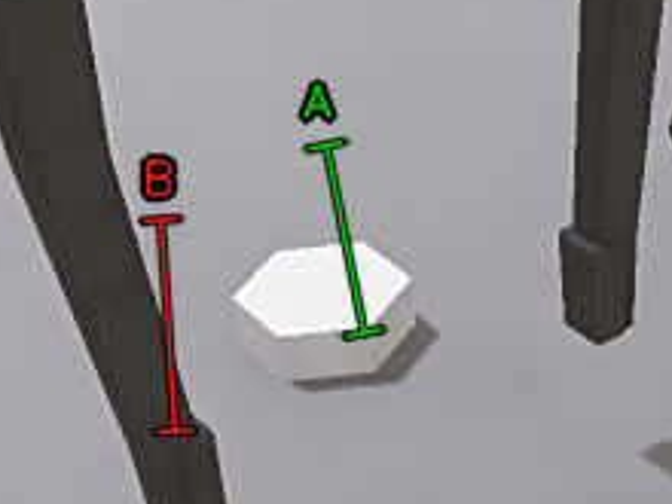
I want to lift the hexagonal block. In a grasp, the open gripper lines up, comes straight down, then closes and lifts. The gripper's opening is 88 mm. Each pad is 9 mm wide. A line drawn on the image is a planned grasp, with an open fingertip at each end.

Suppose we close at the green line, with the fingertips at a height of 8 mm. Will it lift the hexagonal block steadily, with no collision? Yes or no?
No
